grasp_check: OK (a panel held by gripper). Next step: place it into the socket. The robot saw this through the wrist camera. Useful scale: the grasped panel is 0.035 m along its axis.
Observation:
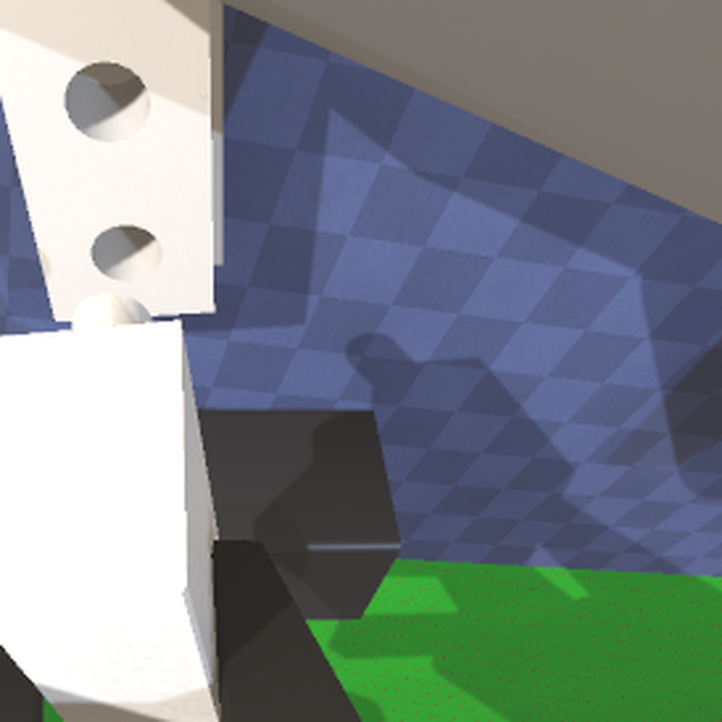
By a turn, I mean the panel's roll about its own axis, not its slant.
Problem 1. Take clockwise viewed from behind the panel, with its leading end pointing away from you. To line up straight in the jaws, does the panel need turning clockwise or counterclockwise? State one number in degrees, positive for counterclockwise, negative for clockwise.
-9
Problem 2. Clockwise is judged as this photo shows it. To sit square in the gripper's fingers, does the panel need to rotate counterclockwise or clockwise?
clockwise
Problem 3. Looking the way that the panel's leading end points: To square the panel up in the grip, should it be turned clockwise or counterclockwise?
clockwise
